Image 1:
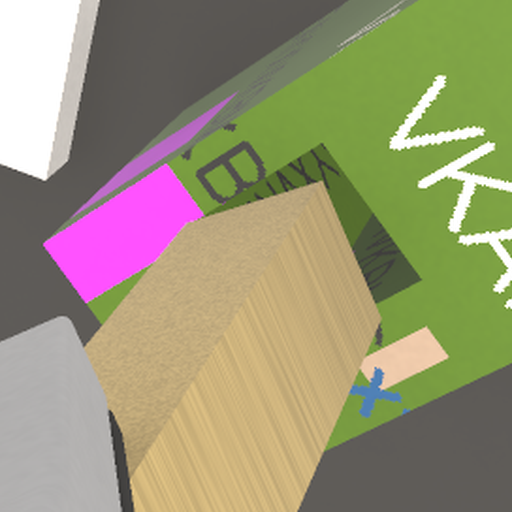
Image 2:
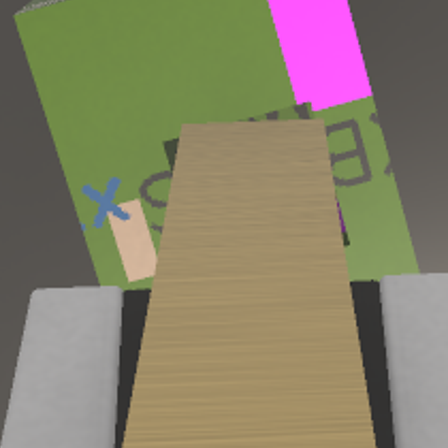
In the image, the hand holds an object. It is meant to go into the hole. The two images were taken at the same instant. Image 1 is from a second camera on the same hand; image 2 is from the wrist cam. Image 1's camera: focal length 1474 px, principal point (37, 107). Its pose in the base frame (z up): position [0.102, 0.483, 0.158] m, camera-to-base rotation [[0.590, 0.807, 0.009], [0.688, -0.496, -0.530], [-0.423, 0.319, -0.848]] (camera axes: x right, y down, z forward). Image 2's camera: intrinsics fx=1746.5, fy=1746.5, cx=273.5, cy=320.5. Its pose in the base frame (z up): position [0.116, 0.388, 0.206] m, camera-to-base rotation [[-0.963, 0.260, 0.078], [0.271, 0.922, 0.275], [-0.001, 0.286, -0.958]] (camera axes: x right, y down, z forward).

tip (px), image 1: (282, 269)
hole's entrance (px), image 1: (305, 249)
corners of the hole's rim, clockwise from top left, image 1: (195, 220), (322, 142), (422, 280), (289, 349)
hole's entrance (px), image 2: (257, 194)
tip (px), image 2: (255, 189)
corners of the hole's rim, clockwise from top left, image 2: (162, 142), (310, 100), (350, 245), (205, 284)
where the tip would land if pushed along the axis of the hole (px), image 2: (256, 181)
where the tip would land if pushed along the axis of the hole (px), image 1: (293, 253)

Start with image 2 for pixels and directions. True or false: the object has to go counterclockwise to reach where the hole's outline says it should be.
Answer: True.

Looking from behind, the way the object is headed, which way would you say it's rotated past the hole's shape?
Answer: Clockwise.

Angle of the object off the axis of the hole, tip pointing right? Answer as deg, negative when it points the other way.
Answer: -1

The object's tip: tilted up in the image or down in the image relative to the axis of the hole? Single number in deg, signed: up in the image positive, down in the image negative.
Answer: 3

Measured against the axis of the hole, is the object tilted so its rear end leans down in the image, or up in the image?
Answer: down

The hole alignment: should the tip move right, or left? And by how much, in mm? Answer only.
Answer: 0.1 mm right

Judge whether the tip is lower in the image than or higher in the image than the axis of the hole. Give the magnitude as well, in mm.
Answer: 1.2 mm higher

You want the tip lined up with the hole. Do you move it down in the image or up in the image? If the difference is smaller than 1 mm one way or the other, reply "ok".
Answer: down
